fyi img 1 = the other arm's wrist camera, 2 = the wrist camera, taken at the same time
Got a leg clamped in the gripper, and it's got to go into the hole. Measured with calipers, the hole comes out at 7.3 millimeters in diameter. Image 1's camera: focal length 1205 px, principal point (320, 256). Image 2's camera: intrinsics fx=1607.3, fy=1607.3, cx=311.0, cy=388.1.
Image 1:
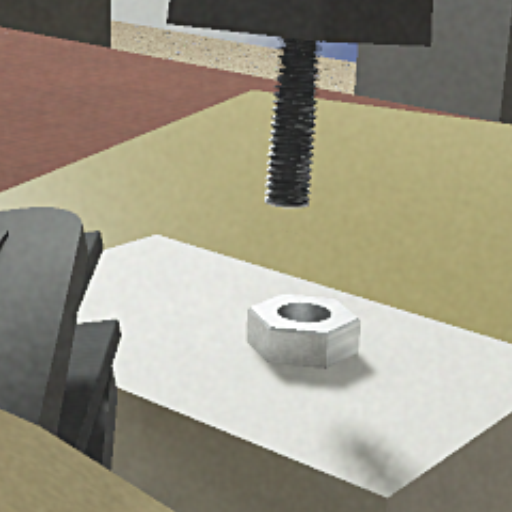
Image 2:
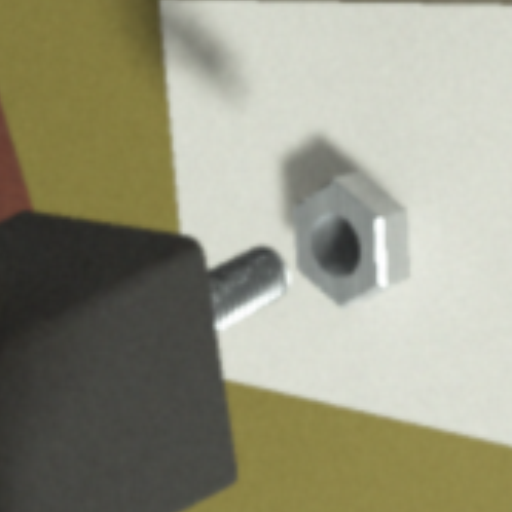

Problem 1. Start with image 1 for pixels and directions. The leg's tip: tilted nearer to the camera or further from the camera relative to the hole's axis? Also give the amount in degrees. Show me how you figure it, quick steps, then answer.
If it were straight, the leg would be seen about 74° from end-on
It's seen about 80° from end-on
Its tail end leans 80 - 74 = 6° further from the camera, so its tip points nearer to the camera
So: Nearer, 6 deg
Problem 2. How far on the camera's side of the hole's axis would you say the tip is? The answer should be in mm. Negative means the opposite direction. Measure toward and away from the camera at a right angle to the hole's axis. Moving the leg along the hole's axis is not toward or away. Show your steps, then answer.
Image 1: tip at (286, 204), hole at (304, 312)
Image 2: tip at (269, 271), hole at (335, 245)
Let g be the gap along the axis, d the offset away from image 1's camera, and s the offset to the right in image 1
s ≈ -3.2 mm
In image 1 it looks 13.6 mm out along the axis: 0.93 g + 0.36 d = 13.6
In image 2 it looks 0.3 mm across the axis (down is positive): 0.96 d + 0.27 s = 0.3
Solving: g = 14.2 mm, d = 1.2 mm
So: -1.2
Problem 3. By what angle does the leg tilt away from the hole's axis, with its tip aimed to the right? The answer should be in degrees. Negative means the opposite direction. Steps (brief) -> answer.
Tip at (286, 204)
20 mm back along its center line: (300, 46)
If it were straight, that would be at (296, 47)
The difference has a component of 3.2 px to the right
At about 8.11 px/mm, that's 3.2 / 8.11 = 0.4 mm
Its tail end leans asin(0.4 / 20) = 1° that way, so its tip points to the left
So: -1
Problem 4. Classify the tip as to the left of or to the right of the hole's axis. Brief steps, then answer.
Tip at (286, 204), hole at (304, 312)
Gap along the axis ≈ 14.1 mm
Pushed straight in, it lands at (280, 307)
Its miss has a component of 24.2 px to the left
Scale that way ≈ 7.64 px/mm
Offset = 24.2 / 7.64 = 3.2 mm
So: Left
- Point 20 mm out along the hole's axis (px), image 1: (314, 163)
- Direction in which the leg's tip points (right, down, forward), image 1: [-0.09, 0.97, 0.21]
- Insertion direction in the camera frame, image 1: [-0.07, 0.95, 0.31]
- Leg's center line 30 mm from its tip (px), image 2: (57, 381)
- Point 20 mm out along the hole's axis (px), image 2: (207, 288)
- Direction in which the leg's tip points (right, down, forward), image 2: [0.62, -0.38, 0.69]
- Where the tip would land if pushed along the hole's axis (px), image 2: (357, 241)
